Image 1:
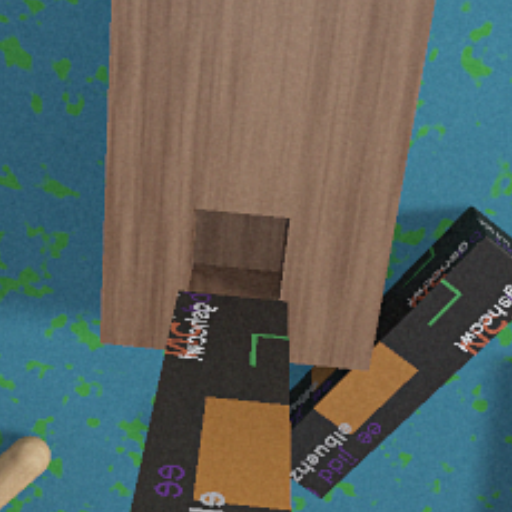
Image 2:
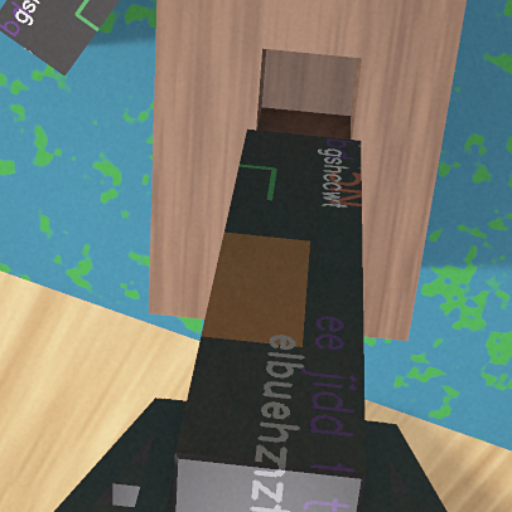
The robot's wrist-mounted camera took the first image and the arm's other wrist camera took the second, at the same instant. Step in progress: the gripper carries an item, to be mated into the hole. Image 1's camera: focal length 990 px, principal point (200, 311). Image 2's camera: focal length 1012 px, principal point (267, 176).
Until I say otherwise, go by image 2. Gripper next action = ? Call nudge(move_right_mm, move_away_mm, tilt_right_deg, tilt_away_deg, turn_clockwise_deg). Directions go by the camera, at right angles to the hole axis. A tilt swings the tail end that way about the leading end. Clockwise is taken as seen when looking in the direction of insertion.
nudge(0.0, 0.0, 0, 0, 0)
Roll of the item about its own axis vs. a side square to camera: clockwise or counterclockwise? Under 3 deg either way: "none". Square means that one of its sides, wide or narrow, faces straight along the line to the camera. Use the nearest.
none
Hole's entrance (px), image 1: (237, 257)
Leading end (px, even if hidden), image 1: (228, 343)
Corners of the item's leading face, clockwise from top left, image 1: (180, 291), (285, 302), (274, 392), (174, 382)
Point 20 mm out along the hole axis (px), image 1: (233, 297)
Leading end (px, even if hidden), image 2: (298, 183)
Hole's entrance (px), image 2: (307, 99)
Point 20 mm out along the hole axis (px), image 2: (303, 139)
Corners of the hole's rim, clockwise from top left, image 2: (262, 48), (362, 58), (350, 148), (255, 138)
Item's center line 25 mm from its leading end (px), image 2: (291, 258)
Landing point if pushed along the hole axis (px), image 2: (307, 99)
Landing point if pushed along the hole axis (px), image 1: (237, 257)
